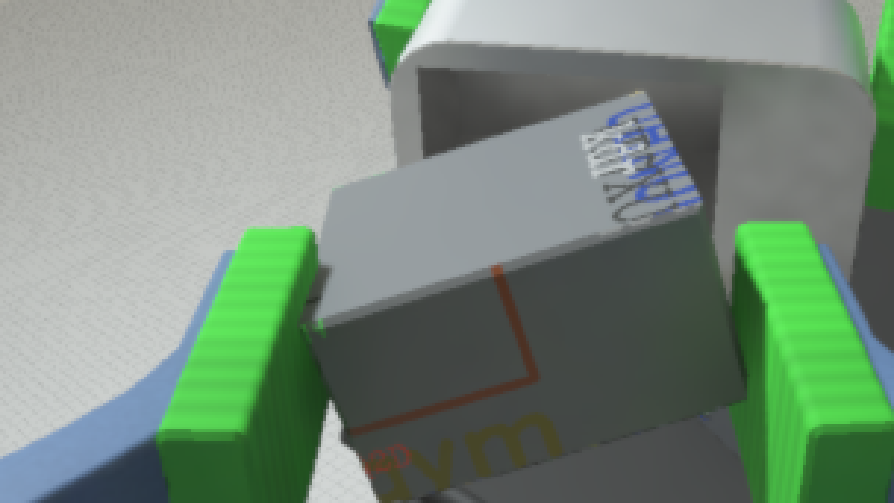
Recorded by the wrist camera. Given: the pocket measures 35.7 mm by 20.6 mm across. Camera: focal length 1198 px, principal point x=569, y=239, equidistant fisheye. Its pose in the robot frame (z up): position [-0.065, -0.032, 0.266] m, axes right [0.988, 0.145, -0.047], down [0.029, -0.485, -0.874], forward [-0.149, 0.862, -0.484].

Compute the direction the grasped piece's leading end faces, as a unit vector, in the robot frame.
[-0.24, 0.97, -0.10]
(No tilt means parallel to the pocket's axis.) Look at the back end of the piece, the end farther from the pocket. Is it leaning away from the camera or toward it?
Toward it
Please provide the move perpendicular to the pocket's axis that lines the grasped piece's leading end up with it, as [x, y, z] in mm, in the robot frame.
[3.7, 0.1, -0.8]
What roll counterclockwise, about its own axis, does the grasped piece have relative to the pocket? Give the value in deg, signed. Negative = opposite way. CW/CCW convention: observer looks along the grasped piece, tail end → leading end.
17
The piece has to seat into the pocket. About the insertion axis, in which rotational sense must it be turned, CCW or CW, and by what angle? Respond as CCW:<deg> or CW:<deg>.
CW:17
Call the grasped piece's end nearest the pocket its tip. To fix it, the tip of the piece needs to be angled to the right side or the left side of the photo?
It needs to be angled to the right side.
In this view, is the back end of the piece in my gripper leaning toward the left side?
No
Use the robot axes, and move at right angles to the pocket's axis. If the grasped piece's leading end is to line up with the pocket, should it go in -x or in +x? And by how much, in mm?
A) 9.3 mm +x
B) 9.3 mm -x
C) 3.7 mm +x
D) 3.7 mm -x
C
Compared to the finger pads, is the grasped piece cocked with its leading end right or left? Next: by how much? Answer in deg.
3° left
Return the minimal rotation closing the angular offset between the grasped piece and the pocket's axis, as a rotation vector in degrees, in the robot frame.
[12, 2, -14]
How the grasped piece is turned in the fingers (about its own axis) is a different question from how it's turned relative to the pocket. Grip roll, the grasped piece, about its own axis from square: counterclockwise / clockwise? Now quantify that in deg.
17° counterclockwise
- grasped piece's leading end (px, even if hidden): x=514, y=218
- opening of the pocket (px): x=568, y=152
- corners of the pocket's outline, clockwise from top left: x=416, y=66, x=724, y=86, x=712, y=234, x=427, y=211
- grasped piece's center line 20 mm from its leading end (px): x=524, y=299
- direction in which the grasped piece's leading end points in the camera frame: [-0.09, -0.39, 0.92]
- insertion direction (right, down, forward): [0.14, -0.58, 0.80]
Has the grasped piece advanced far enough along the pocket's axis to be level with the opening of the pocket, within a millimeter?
no
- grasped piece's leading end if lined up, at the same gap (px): x=548, y=225
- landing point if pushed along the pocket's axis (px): x=536, y=145
